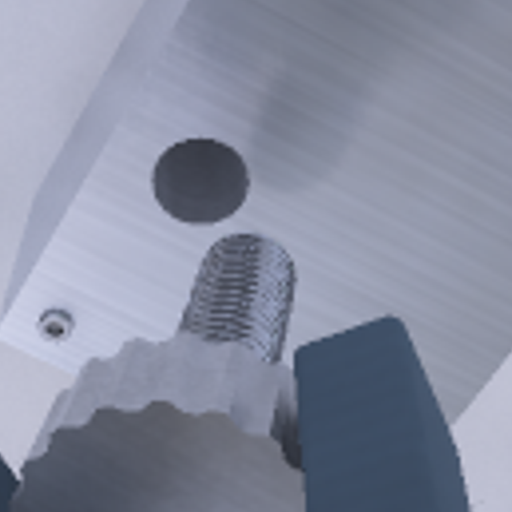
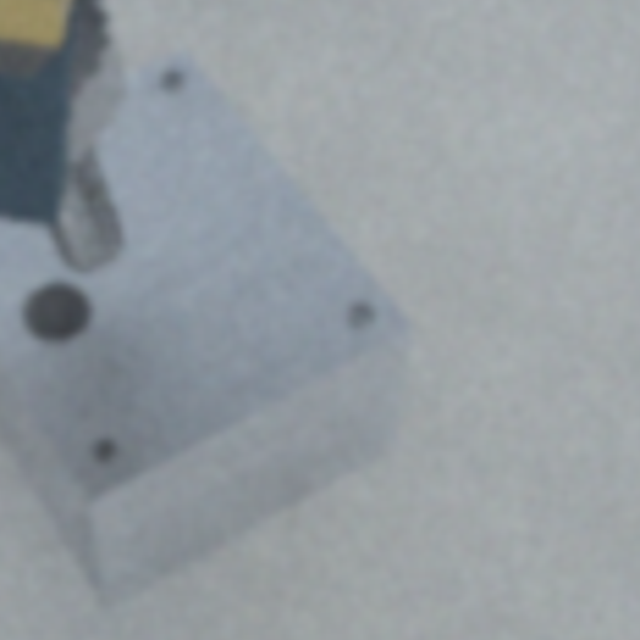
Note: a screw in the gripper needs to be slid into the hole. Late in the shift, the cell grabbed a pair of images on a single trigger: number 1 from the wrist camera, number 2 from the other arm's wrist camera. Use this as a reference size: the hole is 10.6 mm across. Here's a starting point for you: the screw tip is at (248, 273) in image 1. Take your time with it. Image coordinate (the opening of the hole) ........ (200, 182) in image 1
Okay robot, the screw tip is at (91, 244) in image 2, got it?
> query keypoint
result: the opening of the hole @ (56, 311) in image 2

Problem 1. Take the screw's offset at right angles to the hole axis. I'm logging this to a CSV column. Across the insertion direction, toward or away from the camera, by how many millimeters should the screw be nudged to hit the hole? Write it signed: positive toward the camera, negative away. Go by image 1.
3.7
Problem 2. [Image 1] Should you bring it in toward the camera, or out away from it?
In toward the camera
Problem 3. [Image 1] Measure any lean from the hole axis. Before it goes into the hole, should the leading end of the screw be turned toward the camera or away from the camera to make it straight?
toward
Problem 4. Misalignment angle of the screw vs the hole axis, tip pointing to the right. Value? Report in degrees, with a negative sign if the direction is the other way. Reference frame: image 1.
7
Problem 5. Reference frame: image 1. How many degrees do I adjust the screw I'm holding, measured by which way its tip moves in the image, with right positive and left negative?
-7°
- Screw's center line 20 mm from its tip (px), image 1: (220, 372)
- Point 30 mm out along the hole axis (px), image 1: (191, 336)
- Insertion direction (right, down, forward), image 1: [0.13, -0.39, 0.91]
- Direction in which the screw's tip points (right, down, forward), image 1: [0.26, -0.31, 0.92]
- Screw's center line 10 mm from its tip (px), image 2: (76, 205)
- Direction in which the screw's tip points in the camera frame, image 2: [0.17, 0.53, 0.83]
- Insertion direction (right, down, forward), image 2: [0.03, 0.59, 0.80]
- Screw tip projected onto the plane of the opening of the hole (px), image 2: (97, 296)
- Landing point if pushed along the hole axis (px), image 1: (248, 213)
